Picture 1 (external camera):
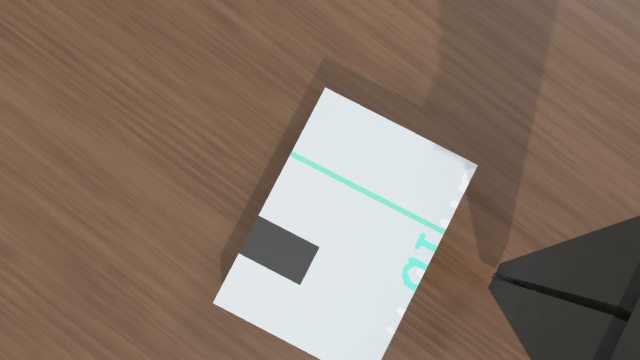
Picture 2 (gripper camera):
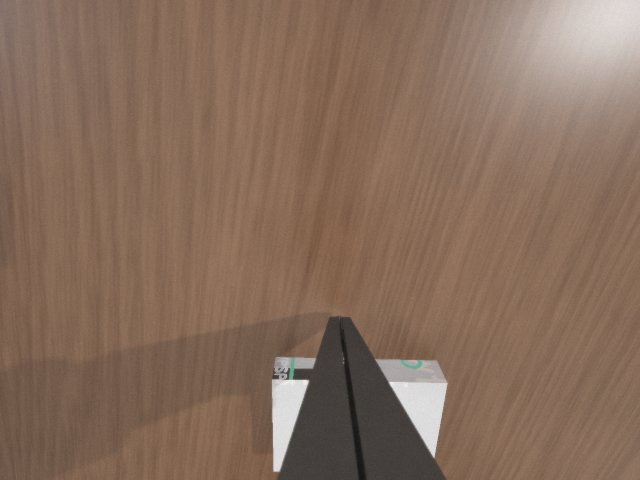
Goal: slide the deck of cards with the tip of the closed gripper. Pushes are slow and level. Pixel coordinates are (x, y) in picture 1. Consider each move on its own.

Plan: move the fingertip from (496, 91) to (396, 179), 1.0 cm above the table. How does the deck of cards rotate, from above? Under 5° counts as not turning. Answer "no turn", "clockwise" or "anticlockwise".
no turn

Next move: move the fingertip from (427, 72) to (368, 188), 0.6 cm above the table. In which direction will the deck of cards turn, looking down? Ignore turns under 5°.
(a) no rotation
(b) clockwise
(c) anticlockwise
a

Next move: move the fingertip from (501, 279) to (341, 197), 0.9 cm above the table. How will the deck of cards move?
It slides, and turns counterclockwise by about 15° (seen from above).

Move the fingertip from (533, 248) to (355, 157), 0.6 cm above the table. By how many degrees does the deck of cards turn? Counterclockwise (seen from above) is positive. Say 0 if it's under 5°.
38

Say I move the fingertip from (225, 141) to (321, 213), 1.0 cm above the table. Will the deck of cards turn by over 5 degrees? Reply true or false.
false

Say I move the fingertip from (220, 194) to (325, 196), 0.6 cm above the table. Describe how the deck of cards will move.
It slides, and turns clockwise by about 10° (seen from above).

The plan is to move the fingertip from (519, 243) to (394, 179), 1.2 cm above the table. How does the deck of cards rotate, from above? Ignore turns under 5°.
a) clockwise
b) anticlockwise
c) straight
b

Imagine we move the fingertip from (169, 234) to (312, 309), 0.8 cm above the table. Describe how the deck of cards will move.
It slides, and turns counterclockwise by about 30° (seen from above).

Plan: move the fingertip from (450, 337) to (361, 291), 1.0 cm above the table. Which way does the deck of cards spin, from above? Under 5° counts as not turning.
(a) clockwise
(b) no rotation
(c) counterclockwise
a

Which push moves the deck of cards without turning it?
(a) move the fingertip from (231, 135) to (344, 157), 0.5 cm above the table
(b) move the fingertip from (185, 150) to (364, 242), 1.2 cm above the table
(b)

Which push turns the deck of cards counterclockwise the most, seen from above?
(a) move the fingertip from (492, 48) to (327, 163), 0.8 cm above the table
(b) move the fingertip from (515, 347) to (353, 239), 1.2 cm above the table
(a)
